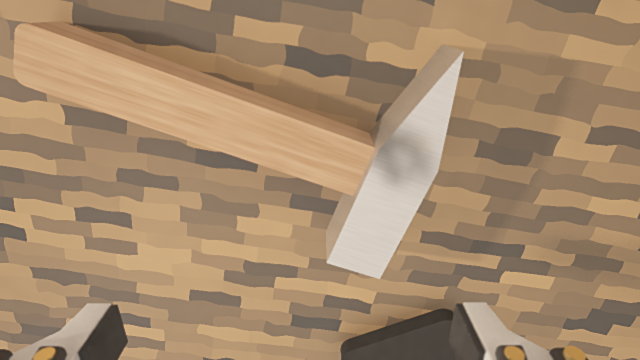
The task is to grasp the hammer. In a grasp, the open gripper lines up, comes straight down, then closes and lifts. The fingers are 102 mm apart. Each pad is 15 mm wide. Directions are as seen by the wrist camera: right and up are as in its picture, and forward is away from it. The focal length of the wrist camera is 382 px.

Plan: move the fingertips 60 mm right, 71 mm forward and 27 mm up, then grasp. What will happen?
It's held firmly, and lifts cleanly.
